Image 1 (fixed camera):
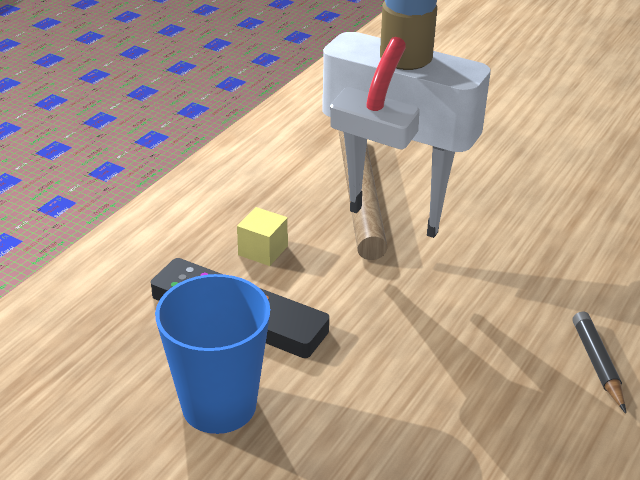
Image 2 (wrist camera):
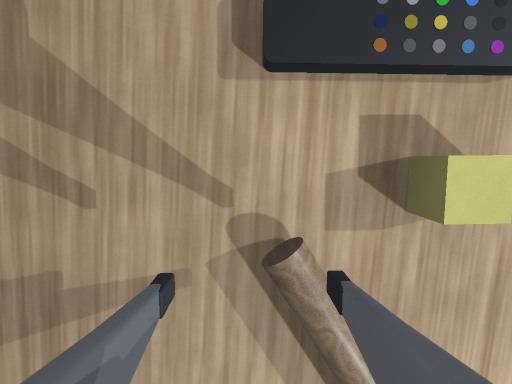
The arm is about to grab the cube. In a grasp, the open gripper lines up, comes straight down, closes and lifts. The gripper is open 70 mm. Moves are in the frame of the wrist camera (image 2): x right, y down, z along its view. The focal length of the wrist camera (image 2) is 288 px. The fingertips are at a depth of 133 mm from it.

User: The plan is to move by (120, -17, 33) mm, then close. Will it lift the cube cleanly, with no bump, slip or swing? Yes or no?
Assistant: No

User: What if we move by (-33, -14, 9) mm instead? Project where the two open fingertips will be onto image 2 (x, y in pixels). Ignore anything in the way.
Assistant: (114, 249) and (256, 247)

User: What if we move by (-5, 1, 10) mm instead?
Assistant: (171, 279) and (312, 276)
